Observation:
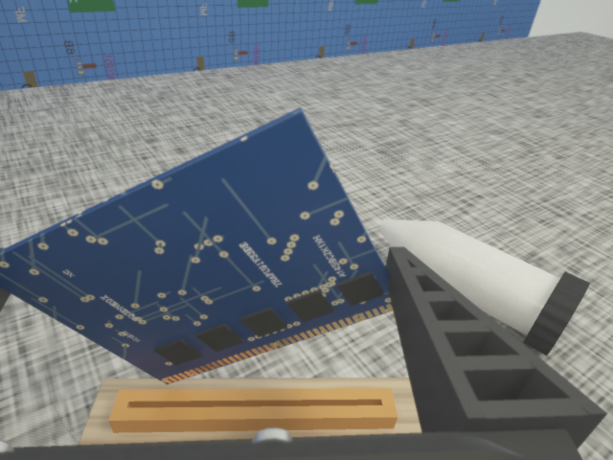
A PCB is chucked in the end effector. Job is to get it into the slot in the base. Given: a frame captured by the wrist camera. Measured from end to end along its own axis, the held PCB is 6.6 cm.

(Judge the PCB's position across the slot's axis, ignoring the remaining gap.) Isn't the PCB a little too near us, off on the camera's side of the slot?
No
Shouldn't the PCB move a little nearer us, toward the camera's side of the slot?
Yes
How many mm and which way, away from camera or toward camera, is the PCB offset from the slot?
5.1 mm away from the camera.
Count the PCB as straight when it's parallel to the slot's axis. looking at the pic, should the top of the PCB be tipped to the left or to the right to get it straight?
right
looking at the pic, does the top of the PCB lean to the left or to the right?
left
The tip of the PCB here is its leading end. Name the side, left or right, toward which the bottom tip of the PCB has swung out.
right
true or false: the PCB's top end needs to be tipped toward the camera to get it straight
false
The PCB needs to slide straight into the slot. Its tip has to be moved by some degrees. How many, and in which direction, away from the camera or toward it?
10 degrees, toward the camera.
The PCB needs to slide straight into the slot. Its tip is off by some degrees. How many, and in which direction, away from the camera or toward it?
10 degrees, away from the camera.
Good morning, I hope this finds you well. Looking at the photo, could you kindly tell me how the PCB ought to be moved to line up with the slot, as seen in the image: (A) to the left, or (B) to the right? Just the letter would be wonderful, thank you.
A
